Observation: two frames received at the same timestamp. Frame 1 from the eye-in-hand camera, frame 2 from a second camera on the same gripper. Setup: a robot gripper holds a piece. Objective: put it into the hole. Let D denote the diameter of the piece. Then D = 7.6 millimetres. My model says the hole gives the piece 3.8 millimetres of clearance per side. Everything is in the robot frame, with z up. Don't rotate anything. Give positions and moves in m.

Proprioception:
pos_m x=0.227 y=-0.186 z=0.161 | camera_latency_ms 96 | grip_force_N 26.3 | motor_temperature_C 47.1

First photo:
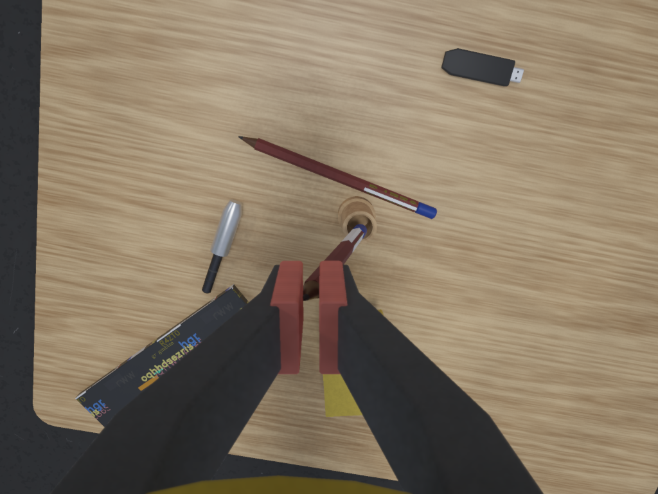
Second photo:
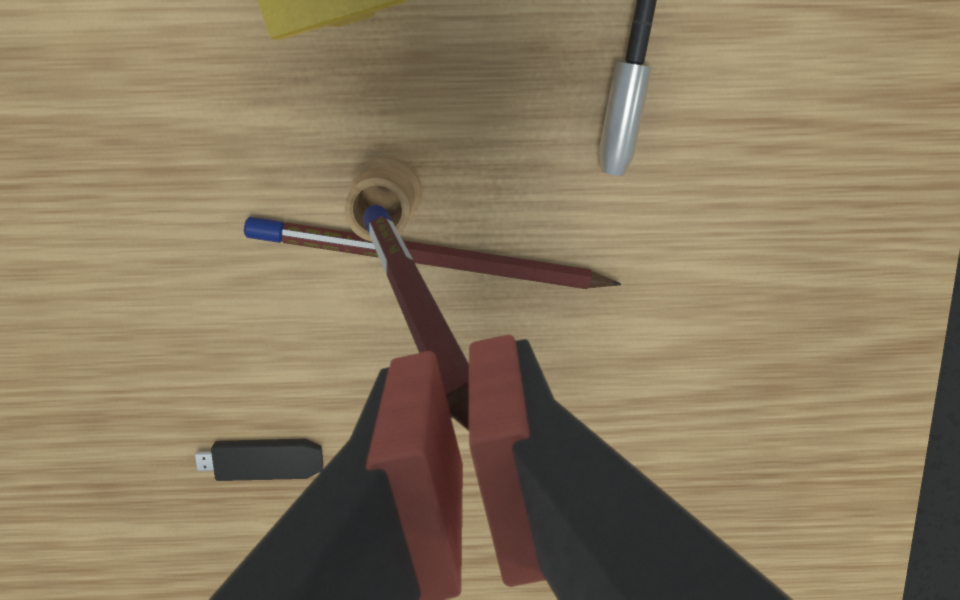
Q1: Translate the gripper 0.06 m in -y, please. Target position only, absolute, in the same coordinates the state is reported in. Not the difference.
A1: x=0.227 y=-0.246 z=0.161
